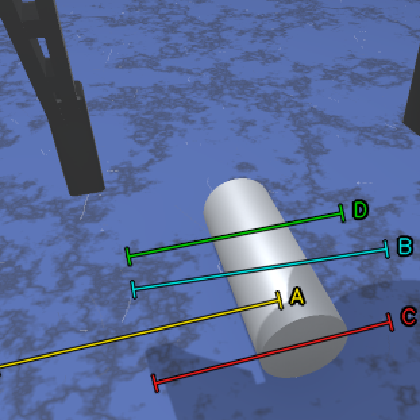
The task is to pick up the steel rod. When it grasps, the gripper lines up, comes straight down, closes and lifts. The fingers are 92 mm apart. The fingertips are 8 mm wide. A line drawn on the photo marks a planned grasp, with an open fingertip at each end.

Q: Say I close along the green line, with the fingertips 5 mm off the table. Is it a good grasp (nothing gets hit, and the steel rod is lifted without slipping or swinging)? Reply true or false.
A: true
